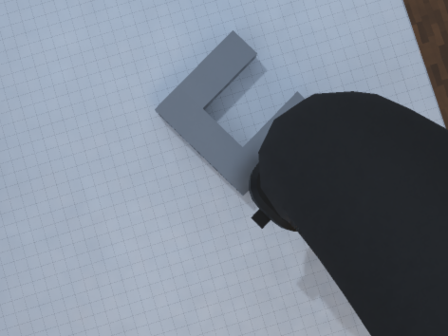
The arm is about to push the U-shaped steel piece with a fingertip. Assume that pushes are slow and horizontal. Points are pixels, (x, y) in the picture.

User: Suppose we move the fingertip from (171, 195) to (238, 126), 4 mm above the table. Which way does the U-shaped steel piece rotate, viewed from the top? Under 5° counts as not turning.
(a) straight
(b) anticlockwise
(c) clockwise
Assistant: b
